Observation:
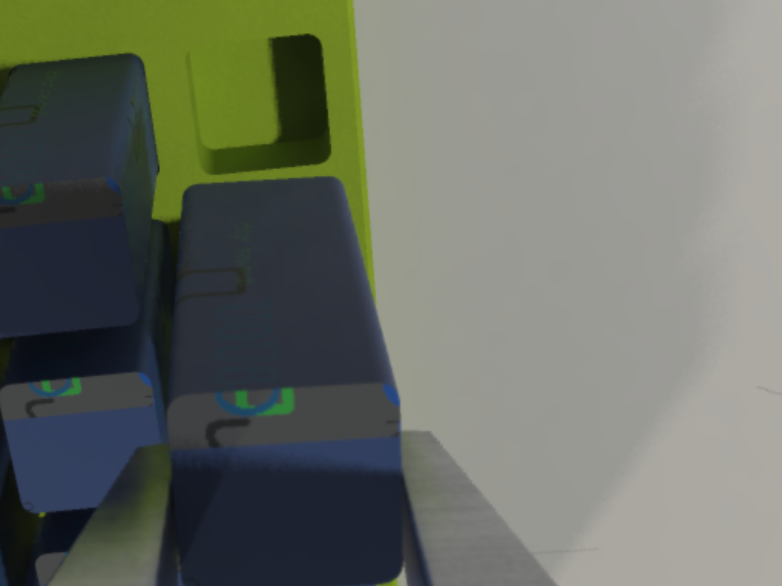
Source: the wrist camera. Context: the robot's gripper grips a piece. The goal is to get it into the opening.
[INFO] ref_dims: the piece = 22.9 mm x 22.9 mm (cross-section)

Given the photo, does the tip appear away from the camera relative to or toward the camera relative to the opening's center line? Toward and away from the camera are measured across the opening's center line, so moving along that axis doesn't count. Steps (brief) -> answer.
Tip at (267, 257), opening at (259, 106)
Gap along the axis ≈ 55.8 mm
Pushed straight in, it lands at (261, 127)
Its miss has a component of 21.0 px away from the camera
Scale that way ≈ 5.52 px/mm
Offset = 21.0 / 5.52 = 3.8 mm
Answer: Away
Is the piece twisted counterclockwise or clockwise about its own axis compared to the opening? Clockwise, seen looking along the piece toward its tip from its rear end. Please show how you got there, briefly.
Across its tip, its midline runs from (187, 262) to (346, 252)
Matched to the opening, that would run from (187, 266) to (346, 248)
So it's rolled about 3° clockwise
Answer: Clockwise
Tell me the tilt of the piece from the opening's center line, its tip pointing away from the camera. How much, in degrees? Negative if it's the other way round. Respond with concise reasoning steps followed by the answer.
If it were straight, the piece would be seen about 24° from end-on
It's seen about 19° from end-on
Its rear end leans 24 - 19 = 5° toward the camera, so its tip points away from the camera
Answer: +5
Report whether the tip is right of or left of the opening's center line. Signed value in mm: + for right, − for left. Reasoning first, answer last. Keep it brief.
Tip at (267, 257), opening at (259, 106)
Gap along the axis ≈ 55.8 mm
Pushed straight in, it lands at (261, 127)
Its miss has a component of 0.8 px right
Scale that way ≈ 5.73 px/mm
Offset = 0.8 / 5.73 = 0.1 mm
Answer: +0.1
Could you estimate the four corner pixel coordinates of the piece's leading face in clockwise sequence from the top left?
(180, 184), (344, 174), (349, 326), (193, 336)
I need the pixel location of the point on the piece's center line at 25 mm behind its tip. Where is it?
(272, 322)
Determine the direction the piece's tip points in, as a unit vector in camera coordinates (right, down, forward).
[-0.04, -0.42, 0.91]
